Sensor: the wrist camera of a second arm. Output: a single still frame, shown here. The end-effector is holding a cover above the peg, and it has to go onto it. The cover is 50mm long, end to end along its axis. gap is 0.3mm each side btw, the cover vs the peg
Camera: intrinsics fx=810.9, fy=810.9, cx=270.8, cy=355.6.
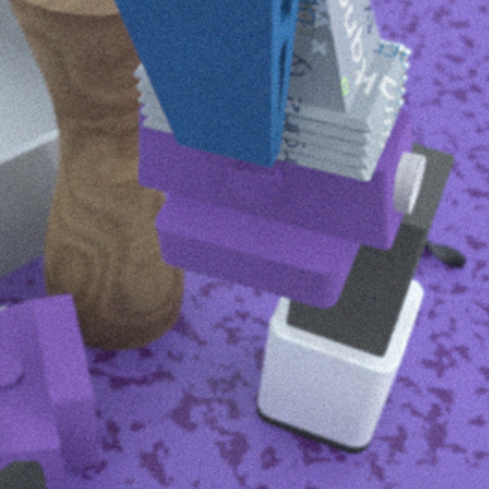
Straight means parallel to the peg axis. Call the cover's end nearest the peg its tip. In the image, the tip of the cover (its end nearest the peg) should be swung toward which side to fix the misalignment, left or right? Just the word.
left

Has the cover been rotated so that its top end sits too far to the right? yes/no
no

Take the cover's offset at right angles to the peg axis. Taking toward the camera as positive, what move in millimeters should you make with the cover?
-22.0 mm

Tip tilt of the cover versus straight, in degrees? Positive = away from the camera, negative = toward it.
+5°

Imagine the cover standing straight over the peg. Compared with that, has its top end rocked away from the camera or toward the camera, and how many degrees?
Toward the camera, 5 degrees.

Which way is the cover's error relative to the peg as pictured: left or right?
Left

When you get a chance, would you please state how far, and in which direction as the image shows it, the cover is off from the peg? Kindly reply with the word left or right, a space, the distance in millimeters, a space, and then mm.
left 17.1 mm
